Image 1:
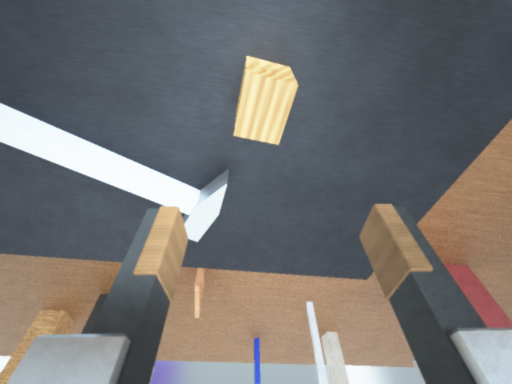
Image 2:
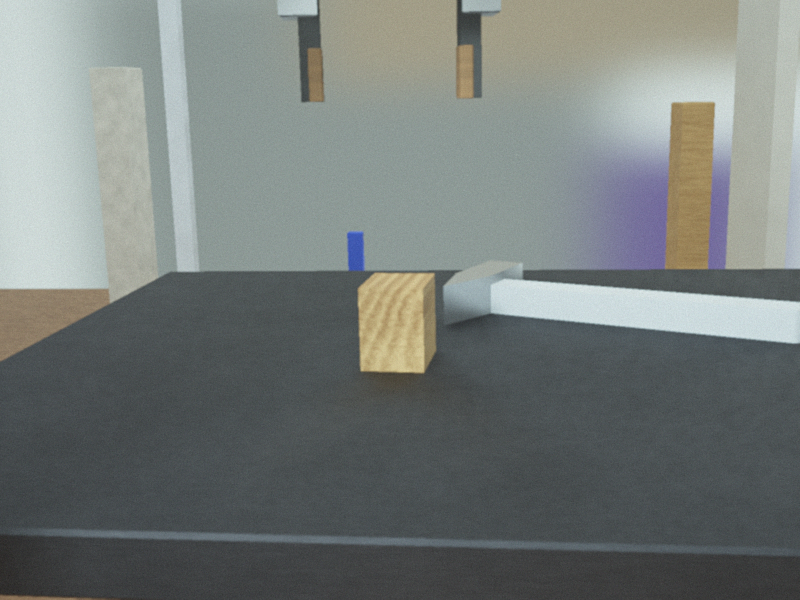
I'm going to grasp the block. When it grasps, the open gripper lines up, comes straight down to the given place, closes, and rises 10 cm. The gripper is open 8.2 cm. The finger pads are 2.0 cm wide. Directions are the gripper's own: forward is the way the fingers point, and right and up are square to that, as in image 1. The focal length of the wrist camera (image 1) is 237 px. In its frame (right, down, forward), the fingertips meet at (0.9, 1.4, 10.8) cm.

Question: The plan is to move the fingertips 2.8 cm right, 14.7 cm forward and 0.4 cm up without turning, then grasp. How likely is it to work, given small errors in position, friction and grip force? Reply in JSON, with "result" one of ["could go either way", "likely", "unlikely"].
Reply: {"result": "unlikely"}

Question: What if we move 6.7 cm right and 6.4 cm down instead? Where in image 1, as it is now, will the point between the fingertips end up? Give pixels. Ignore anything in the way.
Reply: (375, 289)

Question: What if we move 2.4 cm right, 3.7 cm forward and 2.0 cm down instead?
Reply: (306, 198)

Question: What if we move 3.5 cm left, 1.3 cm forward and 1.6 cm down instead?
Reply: (206, 224)

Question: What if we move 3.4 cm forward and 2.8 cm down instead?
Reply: (268, 211)
